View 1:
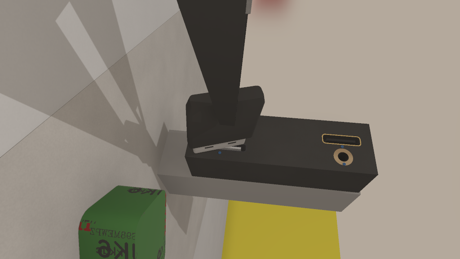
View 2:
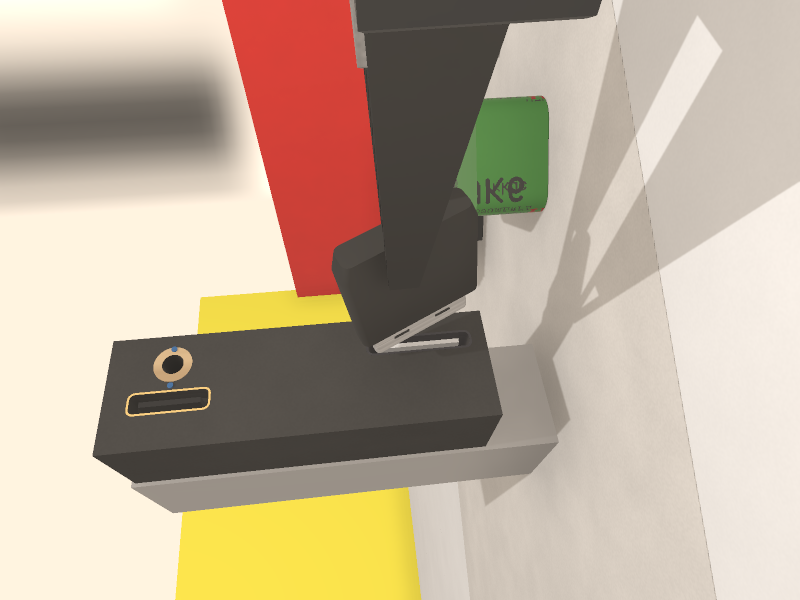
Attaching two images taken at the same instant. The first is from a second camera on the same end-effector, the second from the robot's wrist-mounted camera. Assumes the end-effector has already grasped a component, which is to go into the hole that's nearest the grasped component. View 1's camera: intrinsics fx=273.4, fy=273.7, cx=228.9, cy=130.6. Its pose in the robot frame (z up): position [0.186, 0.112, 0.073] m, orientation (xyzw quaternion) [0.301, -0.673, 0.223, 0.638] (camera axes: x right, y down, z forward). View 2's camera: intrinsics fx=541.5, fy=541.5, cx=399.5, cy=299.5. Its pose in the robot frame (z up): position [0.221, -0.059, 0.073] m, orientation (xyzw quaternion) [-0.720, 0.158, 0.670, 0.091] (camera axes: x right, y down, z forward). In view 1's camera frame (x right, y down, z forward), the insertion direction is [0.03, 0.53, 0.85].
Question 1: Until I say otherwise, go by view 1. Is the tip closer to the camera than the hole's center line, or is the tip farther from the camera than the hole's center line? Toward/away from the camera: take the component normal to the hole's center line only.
closer
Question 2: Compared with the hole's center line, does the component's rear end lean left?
no
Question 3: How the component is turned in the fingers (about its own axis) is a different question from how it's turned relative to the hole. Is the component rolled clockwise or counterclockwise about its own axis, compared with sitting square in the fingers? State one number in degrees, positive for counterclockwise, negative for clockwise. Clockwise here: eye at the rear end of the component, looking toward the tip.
22.3
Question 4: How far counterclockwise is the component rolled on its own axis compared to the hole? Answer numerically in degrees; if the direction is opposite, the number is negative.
22.3
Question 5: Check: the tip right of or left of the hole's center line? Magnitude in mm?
1 mm left
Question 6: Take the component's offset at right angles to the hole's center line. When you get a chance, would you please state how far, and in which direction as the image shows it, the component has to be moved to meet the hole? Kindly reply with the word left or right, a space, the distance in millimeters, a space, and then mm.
right 1 mm
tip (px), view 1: [219, 145]
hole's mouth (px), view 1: [220, 145]
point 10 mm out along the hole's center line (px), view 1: [219, 138]
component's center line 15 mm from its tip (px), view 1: [221, 134]
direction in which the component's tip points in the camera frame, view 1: [-0.11, 0.51, 0.85]
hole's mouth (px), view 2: [419, 342]
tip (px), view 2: [419, 324]
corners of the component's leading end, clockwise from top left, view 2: [371, 343], [459, 295], [467, 305], [377, 355]
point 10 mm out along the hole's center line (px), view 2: [420, 328]
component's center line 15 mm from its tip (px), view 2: [415, 301]
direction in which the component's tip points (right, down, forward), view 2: [0.11, 0.51, 0.85]
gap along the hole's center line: 7 mm
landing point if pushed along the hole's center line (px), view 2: [418, 333]
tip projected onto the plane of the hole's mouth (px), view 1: [219, 150]
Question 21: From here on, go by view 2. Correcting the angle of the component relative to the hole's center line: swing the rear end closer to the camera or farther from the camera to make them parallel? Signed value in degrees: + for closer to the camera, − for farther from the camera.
-2.1
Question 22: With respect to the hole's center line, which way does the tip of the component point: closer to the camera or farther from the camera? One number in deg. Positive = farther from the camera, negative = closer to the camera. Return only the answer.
2.1
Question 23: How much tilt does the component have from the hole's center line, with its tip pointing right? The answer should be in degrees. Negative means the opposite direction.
7.9
